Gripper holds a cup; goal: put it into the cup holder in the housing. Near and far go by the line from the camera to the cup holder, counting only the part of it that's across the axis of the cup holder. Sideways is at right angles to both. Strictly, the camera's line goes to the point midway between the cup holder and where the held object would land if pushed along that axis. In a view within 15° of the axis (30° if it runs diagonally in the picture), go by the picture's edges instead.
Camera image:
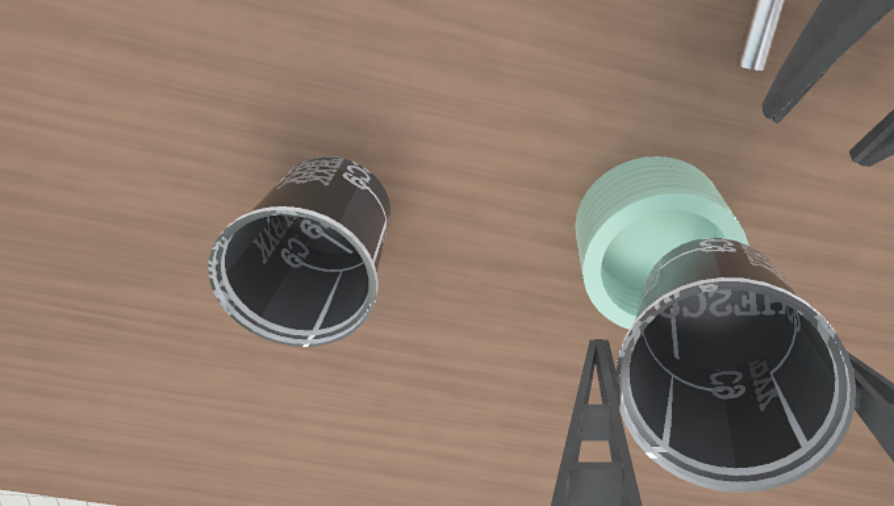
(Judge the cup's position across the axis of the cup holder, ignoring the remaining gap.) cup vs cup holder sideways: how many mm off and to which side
8 mm, right
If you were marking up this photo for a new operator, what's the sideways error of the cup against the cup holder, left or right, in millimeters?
Right, 8 mm
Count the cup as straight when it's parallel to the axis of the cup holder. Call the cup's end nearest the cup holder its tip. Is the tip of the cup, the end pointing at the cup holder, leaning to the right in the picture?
Yes
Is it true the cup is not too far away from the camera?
Yes
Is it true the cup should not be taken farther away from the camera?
No
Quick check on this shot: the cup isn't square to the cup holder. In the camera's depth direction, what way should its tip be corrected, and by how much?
Toward the camera, 18.9°
